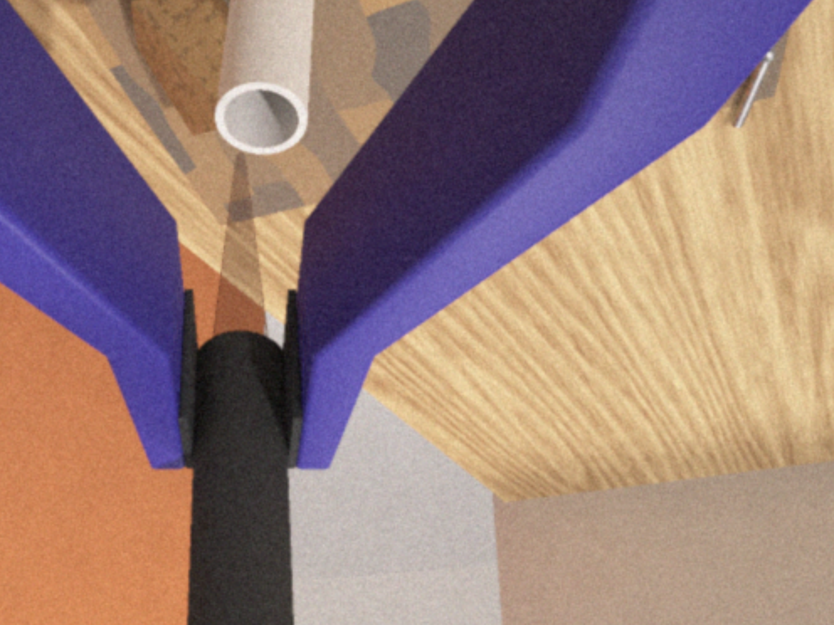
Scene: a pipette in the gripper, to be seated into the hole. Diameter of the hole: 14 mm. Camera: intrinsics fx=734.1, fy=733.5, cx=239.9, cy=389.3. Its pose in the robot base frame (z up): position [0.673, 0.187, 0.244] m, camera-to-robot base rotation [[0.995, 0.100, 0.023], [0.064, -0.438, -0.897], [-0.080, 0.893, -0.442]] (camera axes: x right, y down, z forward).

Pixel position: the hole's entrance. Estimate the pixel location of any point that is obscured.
(261, 120)
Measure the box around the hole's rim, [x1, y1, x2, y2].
[223, 89, 299, 148]
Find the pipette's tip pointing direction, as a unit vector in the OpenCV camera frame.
[0.00, -0.86, 0.51]
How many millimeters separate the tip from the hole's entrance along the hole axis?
7 mm
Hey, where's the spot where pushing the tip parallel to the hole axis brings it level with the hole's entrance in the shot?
(243, 126)
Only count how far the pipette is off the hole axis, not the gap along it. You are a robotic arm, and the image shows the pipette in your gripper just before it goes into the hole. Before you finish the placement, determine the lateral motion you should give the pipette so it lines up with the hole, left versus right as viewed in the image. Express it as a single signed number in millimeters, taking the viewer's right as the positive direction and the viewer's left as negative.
+3 mm
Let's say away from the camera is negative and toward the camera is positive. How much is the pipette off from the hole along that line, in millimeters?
-2 mm
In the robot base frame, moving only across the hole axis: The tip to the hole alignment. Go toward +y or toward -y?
+y
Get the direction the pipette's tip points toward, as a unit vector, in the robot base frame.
[-0.07, -0.09, -0.99]
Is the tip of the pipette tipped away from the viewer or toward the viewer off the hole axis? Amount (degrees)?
5° away
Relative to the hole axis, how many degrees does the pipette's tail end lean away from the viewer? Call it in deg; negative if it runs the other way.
-5
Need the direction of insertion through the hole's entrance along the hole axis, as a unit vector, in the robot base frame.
[0.00, 0.00, -1.00]
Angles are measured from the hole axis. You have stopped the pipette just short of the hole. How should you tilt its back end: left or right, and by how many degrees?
Left, 4°
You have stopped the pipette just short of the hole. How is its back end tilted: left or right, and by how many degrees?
Right, 4°
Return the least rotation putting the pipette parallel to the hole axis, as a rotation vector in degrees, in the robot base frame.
[5, -4, 0]
